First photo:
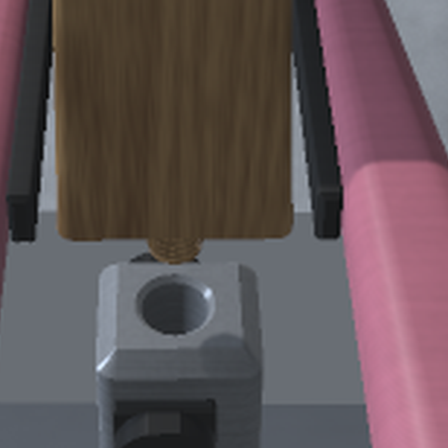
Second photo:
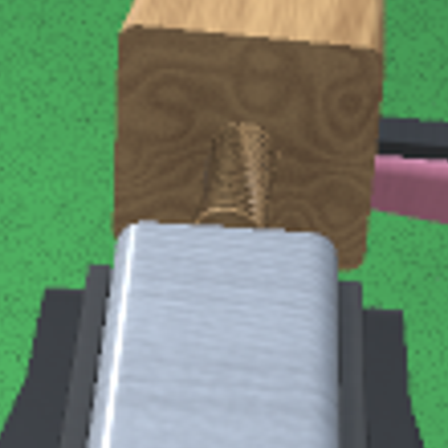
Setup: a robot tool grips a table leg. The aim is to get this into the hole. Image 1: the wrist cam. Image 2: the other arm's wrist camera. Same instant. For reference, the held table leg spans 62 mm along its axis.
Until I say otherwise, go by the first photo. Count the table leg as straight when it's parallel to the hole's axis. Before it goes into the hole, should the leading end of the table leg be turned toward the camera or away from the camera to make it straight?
toward
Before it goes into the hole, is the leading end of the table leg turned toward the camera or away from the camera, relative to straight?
away
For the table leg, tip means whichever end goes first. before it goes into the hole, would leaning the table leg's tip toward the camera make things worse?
no
